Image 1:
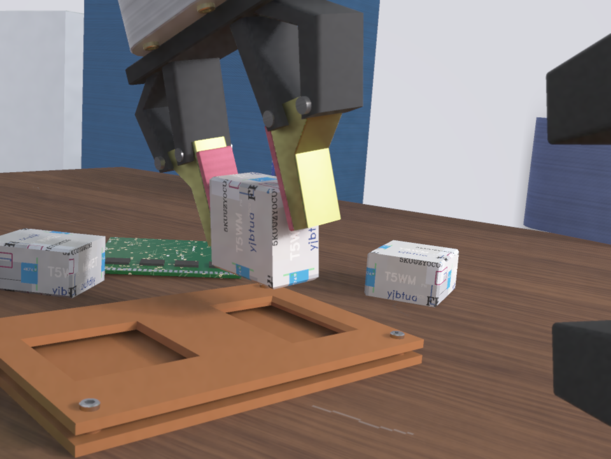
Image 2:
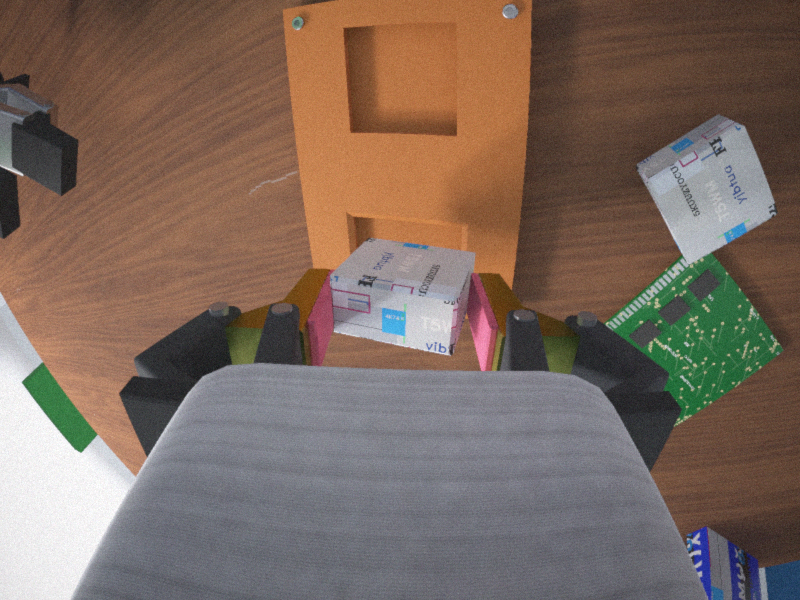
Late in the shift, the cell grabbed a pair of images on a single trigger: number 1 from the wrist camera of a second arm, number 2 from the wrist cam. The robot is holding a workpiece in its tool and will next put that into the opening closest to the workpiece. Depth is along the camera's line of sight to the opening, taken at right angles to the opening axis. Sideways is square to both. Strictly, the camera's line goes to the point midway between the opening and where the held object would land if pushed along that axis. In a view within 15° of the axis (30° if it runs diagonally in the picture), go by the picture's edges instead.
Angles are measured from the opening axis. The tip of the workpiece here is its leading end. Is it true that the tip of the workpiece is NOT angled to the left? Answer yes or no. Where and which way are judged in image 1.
yes
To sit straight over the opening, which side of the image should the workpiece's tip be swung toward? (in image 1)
Left
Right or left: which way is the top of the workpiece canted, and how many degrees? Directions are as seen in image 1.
Left, 4 degrees
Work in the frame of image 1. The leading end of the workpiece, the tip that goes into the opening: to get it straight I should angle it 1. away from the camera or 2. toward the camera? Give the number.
2
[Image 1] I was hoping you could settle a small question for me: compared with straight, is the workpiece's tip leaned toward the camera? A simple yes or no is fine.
No
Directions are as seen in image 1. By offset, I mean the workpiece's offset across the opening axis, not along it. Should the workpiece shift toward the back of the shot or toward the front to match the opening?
Toward the front
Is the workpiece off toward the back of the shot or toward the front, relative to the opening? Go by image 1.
Toward the back
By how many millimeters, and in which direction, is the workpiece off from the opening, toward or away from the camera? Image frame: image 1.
6 mm away from the camera
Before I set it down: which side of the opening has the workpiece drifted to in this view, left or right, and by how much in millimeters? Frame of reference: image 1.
Left, 6 millimeters
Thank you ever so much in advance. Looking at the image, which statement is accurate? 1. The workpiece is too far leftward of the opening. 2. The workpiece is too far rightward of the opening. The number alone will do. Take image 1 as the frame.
1
